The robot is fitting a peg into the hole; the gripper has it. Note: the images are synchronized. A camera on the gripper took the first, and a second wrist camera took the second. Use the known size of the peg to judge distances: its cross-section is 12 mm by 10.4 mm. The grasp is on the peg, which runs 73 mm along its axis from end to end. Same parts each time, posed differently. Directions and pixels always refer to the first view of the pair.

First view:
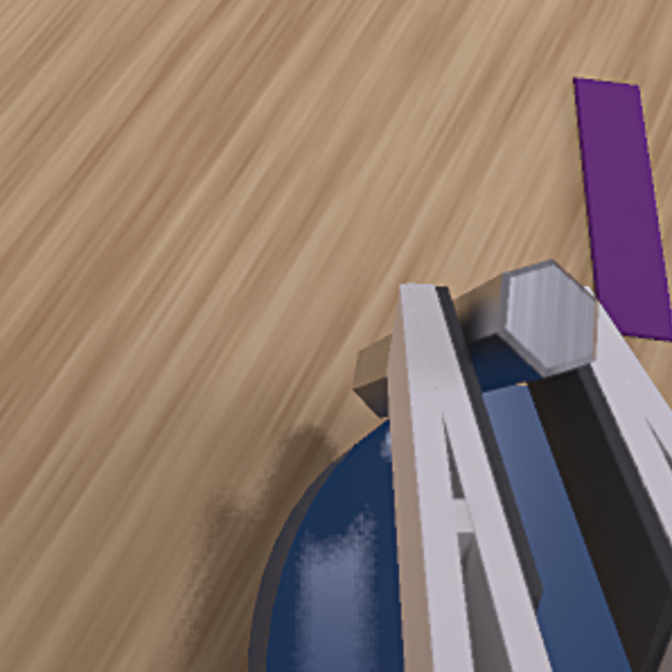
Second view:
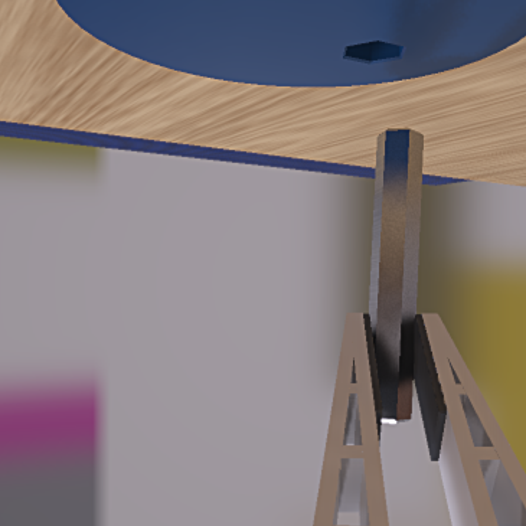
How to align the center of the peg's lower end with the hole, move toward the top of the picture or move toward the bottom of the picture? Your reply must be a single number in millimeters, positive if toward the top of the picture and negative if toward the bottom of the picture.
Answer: -25
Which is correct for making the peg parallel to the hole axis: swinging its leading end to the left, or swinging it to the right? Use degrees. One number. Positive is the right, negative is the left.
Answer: 2
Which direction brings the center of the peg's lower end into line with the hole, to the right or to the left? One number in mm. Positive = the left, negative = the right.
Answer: -9
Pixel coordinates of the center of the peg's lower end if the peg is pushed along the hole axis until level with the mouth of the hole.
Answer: (371, 391)

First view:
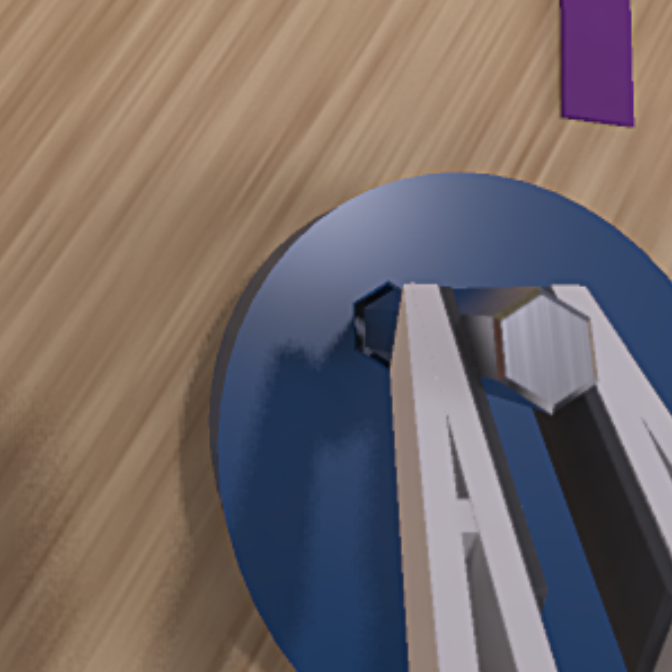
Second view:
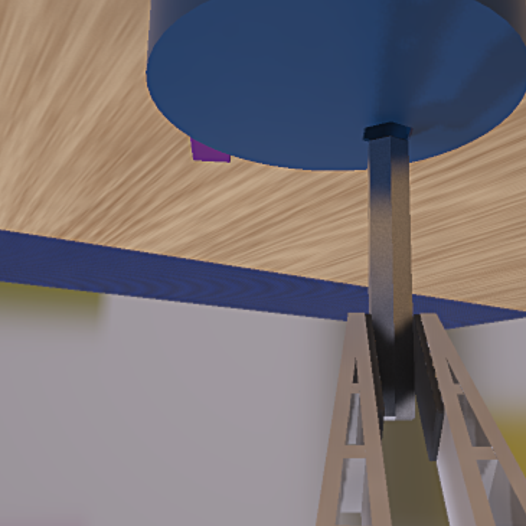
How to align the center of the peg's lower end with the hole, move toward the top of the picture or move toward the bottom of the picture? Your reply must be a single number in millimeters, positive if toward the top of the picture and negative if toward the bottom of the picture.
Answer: 0
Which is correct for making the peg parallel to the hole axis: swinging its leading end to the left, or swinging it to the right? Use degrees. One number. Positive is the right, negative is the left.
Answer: 0
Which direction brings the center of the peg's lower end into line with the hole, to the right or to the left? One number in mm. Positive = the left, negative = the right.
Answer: 0
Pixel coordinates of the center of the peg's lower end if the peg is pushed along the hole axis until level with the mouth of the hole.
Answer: (390, 327)
